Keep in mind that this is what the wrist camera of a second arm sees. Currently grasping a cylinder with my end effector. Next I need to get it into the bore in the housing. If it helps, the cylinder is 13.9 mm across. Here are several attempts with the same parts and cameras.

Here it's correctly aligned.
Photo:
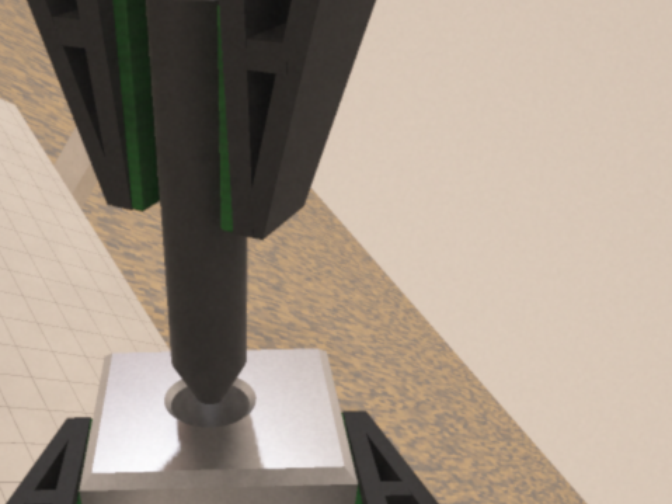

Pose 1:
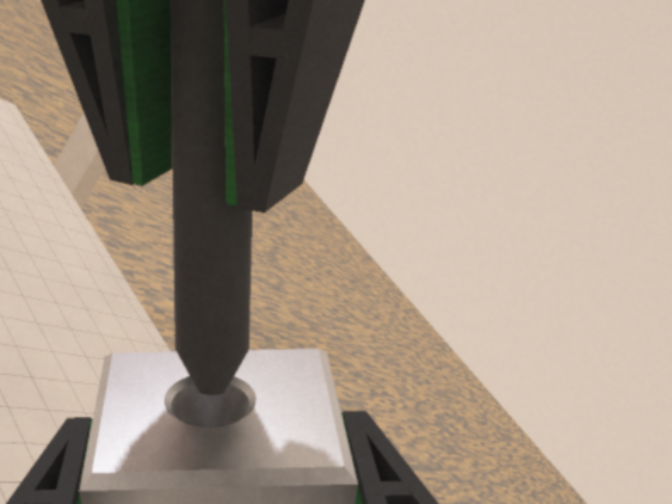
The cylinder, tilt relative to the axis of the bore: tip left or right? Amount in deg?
2 degrees left
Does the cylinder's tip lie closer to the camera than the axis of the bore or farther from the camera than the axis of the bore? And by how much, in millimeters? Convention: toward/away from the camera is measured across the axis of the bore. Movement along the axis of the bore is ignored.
0.2 mm farther
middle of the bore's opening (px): (210, 398)

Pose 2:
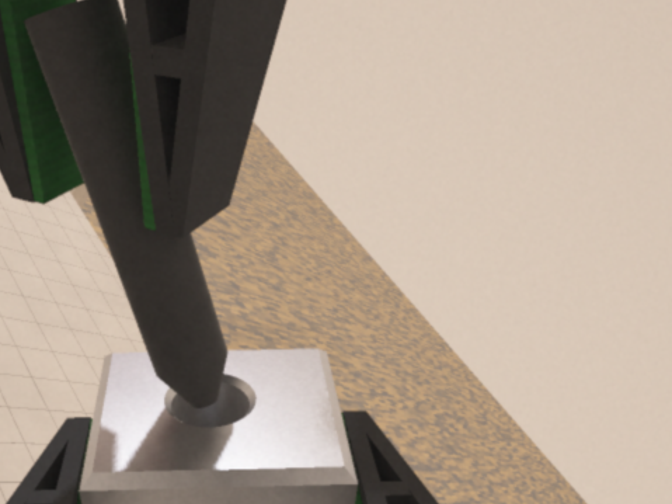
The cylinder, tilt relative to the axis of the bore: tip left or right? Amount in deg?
15 degrees right
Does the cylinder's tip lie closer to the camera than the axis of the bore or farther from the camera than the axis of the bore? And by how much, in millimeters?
1.9 mm closer
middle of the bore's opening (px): (210, 398)
